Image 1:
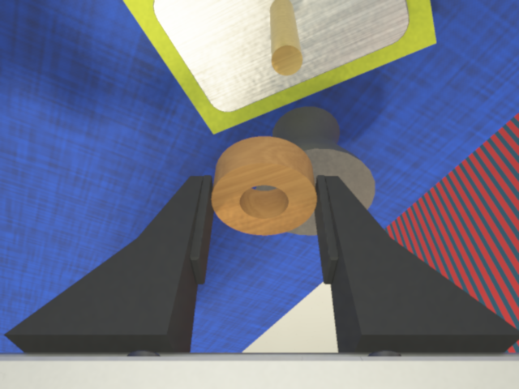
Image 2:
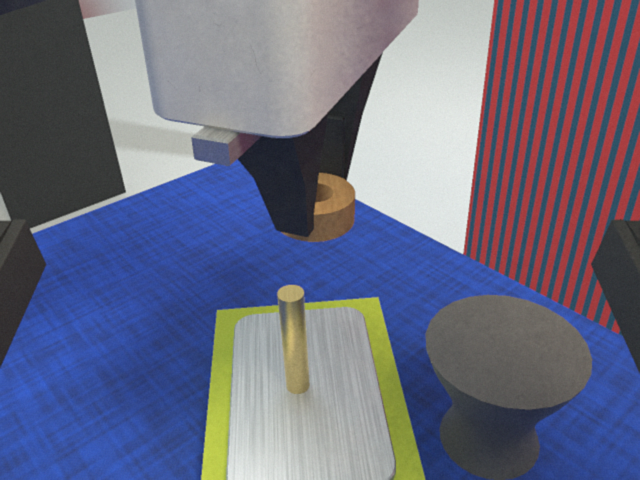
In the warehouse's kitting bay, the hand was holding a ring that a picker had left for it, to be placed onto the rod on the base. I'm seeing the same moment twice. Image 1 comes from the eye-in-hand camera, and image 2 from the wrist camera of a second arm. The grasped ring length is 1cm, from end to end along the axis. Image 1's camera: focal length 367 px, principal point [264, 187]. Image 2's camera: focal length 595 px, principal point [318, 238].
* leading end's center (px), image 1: [264, 175]
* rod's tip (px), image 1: [287, 60]
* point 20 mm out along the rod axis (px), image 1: [290, 89]
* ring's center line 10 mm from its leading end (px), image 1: [264, 201]
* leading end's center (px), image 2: [314, 219]
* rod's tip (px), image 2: [290, 293]
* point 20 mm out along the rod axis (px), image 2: [287, 251]
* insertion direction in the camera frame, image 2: [0.04, 0.83, 0.56]
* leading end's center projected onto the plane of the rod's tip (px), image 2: [318, 313]
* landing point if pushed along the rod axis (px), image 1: [264, 100]

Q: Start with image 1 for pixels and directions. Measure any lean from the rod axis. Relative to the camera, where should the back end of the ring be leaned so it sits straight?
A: Toward the camera

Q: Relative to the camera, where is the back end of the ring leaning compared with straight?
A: Away from the camera

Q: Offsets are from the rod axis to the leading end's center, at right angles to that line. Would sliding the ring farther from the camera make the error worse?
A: Yes

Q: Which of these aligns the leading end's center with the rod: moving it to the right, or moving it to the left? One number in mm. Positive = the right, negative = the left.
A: 8.4

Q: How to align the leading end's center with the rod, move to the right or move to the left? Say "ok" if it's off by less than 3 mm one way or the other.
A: right
